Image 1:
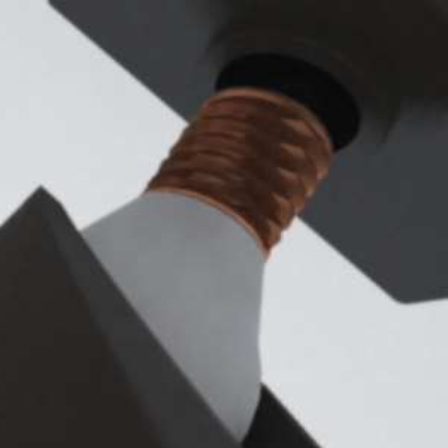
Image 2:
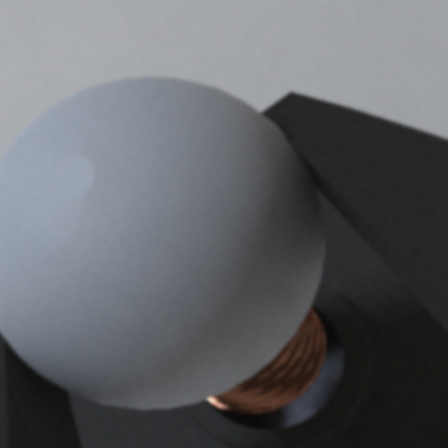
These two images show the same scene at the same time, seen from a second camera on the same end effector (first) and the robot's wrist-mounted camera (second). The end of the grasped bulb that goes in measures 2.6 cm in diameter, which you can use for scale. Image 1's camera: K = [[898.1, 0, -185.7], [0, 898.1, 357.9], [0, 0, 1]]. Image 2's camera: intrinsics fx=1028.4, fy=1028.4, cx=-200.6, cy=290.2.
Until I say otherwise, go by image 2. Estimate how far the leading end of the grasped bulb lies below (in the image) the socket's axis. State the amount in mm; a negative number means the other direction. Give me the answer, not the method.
-0.4
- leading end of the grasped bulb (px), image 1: (265, 132)
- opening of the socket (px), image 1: (284, 106)
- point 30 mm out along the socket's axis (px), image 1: (202, 229)
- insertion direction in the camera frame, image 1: [0.58, -0.80, 0.16]
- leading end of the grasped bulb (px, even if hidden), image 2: (255, 349)
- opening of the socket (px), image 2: (266, 360)
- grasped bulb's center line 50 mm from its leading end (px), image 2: (156, 258)
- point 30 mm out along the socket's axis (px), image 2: (214, 313)
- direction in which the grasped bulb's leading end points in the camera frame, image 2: [0.62, 0.32, 0.71]
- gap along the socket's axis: 6.3 mm
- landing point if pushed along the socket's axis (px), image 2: (265, 358)
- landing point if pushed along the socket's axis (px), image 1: (282, 107)
